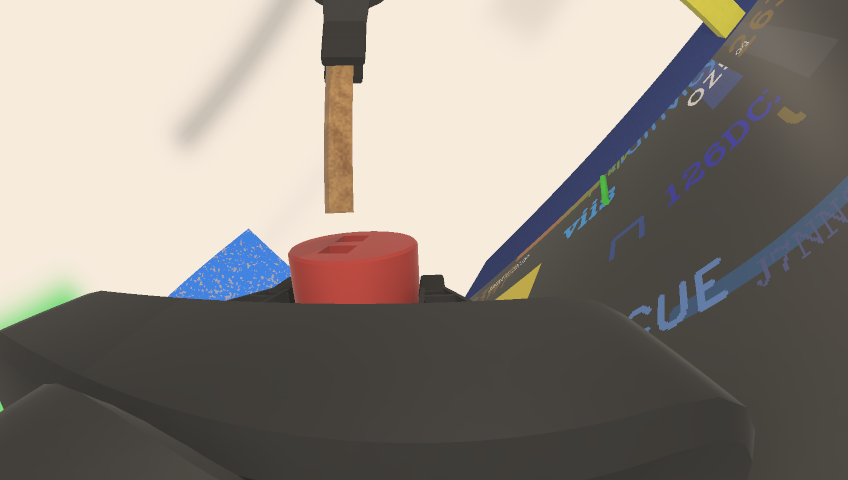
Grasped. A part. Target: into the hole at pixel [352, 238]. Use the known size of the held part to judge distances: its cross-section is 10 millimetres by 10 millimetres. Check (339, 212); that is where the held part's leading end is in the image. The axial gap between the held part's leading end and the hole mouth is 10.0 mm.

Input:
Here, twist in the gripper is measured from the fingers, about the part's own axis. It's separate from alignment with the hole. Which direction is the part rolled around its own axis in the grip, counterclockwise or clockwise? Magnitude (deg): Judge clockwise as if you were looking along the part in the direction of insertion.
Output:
counterclockwise, 15°
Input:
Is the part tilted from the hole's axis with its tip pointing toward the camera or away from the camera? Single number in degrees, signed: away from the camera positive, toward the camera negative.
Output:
-7
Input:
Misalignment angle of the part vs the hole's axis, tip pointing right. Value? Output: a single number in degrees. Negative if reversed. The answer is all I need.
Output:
-3
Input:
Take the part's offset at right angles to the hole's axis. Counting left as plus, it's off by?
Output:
5 mm
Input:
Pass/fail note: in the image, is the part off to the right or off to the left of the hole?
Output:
Off to the left
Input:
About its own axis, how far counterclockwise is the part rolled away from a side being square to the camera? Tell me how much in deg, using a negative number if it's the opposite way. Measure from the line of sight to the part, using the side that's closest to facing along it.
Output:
13
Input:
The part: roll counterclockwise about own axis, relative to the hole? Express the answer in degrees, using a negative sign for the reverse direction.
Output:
33
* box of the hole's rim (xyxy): [334, 235, 369, 242]
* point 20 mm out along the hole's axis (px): (348, 188)
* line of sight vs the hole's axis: 78°
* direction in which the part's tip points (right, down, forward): [0.03, 1.00, 0.09]
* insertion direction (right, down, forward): [0.04, 0.98, 0.22]
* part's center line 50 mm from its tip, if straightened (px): (332, 92)
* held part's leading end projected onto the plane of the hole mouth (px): (341, 236)
